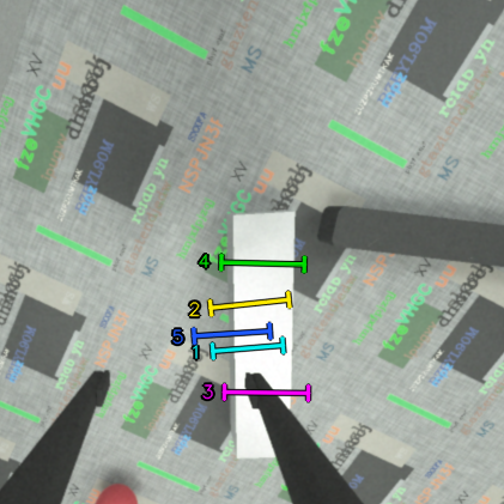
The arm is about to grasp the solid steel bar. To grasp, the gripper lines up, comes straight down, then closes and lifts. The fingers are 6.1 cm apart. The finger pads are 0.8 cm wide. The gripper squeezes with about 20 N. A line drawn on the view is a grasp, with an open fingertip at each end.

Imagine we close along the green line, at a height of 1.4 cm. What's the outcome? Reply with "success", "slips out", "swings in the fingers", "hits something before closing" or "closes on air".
swings in the fingers
